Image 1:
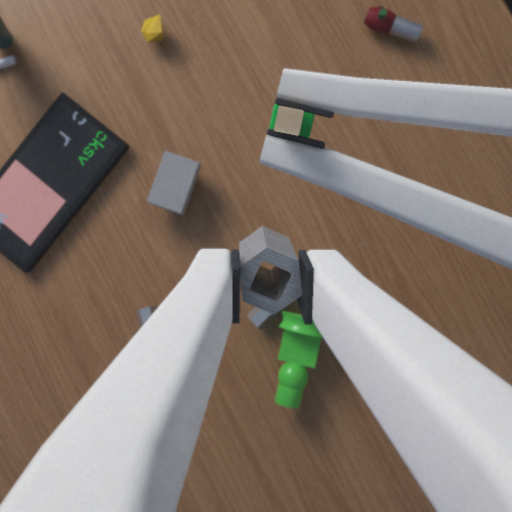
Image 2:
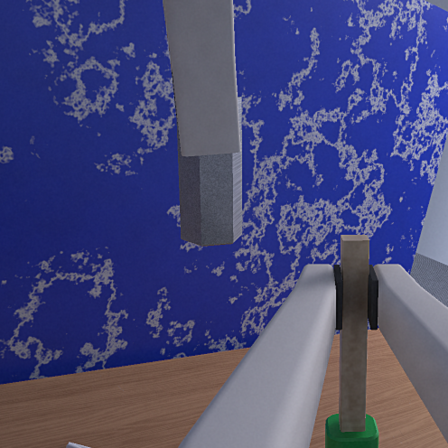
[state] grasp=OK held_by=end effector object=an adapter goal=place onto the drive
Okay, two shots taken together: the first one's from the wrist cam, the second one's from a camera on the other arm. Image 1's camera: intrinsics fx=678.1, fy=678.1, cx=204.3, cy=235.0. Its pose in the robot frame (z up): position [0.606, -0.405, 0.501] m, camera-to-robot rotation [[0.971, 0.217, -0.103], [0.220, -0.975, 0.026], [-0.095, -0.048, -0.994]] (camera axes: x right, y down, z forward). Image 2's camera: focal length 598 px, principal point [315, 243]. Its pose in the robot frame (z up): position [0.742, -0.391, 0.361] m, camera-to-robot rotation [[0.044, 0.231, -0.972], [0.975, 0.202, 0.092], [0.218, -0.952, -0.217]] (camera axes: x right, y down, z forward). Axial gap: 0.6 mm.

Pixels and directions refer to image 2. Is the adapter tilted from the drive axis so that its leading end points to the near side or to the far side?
Far side
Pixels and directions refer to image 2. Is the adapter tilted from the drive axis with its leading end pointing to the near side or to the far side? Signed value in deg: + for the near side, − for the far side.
-5
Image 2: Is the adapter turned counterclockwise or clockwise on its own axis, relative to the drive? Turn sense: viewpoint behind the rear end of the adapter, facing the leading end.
Clockwise
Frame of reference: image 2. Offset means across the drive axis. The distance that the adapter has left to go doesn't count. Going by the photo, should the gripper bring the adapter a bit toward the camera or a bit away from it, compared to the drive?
A bit away from the camera, 1.1 mm.
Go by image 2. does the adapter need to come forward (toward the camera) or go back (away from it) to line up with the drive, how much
back, 1.1 mm
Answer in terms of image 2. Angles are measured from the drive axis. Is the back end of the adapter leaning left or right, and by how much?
Right, 2°
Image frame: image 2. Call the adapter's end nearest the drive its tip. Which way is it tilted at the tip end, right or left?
left
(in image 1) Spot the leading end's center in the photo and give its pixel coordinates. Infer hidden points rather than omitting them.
[265, 253]
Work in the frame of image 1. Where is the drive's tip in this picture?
[288, 120]
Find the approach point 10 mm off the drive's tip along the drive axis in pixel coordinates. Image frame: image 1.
[288, 120]
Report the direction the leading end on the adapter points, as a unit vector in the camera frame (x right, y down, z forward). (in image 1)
[0.05, -0.15, 0.99]
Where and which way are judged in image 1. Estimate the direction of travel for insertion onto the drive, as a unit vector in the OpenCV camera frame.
[0.14, -0.17, 0.98]
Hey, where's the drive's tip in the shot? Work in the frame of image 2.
[354, 237]
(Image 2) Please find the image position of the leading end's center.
[212, 237]
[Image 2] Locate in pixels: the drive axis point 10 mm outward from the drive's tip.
[355, 196]
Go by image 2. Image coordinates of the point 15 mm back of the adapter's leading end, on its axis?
[210, 174]
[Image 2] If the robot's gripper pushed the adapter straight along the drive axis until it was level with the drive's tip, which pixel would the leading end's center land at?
[212, 240]
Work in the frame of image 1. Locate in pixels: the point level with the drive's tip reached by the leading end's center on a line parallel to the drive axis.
[265, 253]
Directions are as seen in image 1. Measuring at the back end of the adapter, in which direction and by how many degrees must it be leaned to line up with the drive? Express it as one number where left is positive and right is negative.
+5°
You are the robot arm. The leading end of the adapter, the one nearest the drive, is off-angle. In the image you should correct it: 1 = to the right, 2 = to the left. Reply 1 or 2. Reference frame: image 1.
1
